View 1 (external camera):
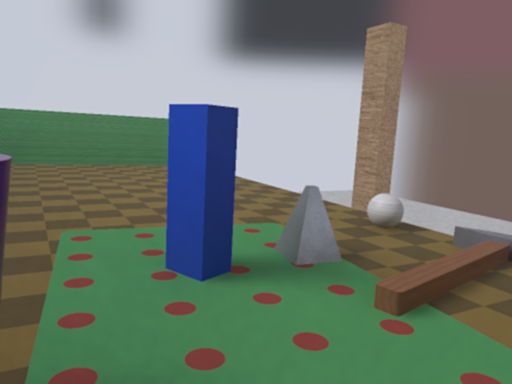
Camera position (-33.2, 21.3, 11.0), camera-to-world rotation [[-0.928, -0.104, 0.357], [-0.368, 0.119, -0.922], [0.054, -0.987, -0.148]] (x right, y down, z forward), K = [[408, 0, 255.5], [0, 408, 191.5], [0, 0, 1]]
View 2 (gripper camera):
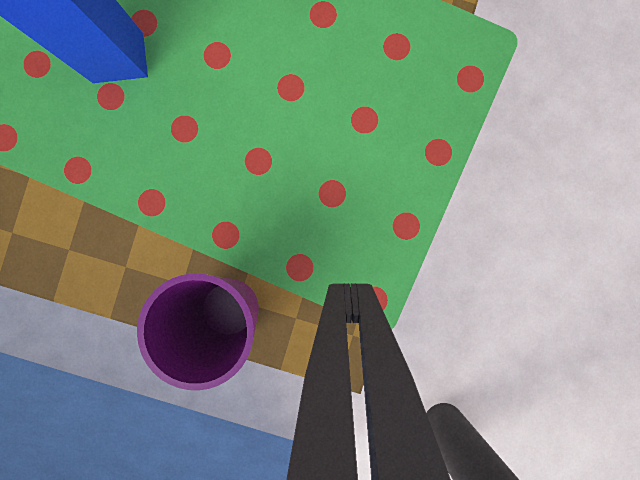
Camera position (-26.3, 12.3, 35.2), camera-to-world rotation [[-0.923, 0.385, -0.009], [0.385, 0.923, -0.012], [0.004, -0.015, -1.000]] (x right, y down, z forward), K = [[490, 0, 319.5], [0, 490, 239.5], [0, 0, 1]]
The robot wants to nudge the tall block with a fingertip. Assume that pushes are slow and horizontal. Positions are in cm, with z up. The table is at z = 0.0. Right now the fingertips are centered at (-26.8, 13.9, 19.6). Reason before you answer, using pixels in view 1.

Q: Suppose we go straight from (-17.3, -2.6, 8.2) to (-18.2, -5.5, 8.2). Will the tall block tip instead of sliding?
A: Center of mass: (201, 190)
Path: (167, 166) to (198, 164)
The push is 8.2 cm up, and the edge of the base is 1.6 cm past the center of mass.
Tipping takes table friction over about 0.2, and most tables have more.
Answer: Yes
